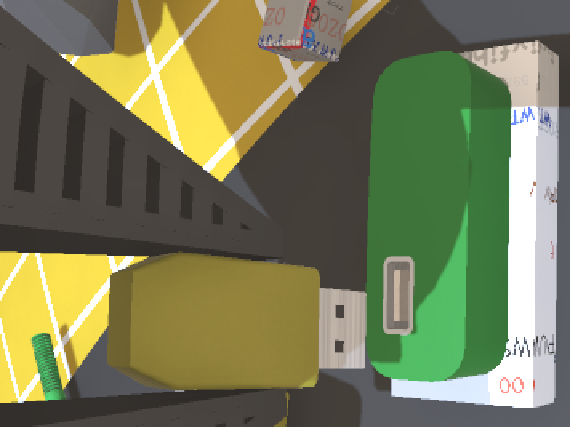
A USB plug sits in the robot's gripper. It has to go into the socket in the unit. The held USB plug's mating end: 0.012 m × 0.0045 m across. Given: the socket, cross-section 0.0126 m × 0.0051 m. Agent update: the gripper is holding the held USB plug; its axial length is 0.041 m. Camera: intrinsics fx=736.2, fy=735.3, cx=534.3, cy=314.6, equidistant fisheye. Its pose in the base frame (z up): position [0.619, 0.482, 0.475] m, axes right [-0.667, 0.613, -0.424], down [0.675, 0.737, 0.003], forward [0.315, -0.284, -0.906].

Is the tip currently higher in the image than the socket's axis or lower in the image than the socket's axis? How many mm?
6 mm lower
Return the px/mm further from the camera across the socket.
4.4
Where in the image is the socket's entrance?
(398, 295)
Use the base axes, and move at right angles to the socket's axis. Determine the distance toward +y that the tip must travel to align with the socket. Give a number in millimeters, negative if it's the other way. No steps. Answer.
-8
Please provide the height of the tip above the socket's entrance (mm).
20
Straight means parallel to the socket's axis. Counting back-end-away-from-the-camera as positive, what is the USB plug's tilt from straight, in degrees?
8 degrees
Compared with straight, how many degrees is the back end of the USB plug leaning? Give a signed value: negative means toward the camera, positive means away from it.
+8°
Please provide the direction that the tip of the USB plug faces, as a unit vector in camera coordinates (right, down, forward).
[0.55, 0.05, 0.83]
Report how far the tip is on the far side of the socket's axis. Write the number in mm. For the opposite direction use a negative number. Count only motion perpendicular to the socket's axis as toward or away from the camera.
-6
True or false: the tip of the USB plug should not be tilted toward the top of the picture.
False
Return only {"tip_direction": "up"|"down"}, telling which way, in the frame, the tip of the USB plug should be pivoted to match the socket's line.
{"tip_direction": "up"}
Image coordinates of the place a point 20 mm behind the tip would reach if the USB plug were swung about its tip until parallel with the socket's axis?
(266, 333)
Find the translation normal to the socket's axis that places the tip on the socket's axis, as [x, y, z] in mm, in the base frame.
[0.4, -8.4, 0.0]
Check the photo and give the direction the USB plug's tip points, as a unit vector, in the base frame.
[-0.07, 0.13, -0.99]
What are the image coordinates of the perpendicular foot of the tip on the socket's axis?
(328, 293)
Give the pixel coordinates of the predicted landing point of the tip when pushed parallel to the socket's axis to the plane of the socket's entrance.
(424, 328)
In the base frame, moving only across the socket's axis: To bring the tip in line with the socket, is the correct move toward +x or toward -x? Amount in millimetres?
0 mm
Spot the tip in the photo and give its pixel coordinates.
(356, 330)
